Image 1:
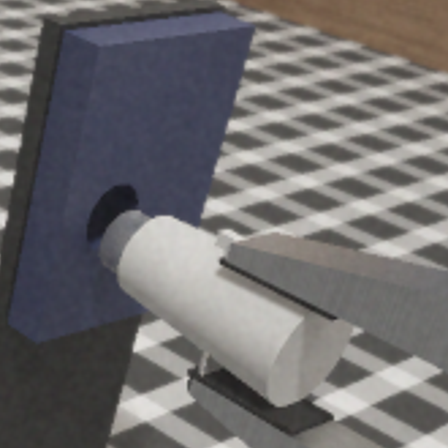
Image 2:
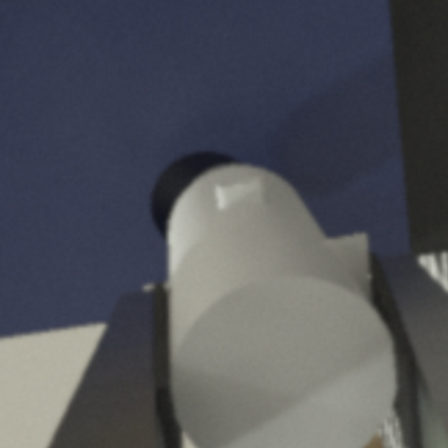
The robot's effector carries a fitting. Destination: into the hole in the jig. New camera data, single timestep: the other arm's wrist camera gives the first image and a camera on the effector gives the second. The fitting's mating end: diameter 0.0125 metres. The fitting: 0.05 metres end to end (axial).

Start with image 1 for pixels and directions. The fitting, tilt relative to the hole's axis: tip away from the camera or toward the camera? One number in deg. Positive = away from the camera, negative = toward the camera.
-1

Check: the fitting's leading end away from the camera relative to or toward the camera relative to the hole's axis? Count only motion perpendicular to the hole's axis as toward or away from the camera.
Away

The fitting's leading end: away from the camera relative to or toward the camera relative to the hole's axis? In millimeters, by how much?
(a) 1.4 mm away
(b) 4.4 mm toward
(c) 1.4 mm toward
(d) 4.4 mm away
a

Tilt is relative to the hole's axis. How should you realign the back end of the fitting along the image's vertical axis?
Tilt it up

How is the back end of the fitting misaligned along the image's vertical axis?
Tilted down
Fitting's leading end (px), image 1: [121, 238]
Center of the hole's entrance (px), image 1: [112, 217]
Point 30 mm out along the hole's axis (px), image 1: [222, 277]
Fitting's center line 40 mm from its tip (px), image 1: [270, 328]
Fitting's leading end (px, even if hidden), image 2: [231, 209]
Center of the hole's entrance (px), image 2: [206, 204]
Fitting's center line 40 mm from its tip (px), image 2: [272, 340]
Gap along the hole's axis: 3.5 mm
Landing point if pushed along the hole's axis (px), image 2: [229, 200]
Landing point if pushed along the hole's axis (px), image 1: [109, 231]
